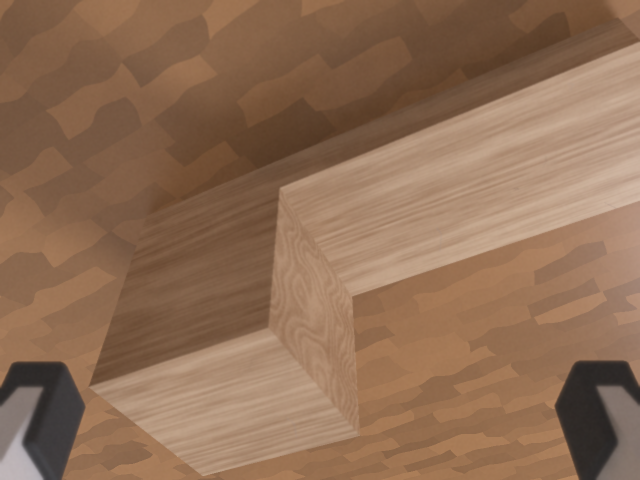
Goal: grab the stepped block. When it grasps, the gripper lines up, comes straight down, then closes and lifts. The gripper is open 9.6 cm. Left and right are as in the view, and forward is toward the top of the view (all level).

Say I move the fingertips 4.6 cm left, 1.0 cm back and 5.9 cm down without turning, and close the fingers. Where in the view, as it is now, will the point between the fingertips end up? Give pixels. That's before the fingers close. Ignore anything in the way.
(157, 230)

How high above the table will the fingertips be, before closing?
3.5 cm

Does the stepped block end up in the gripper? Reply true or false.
false
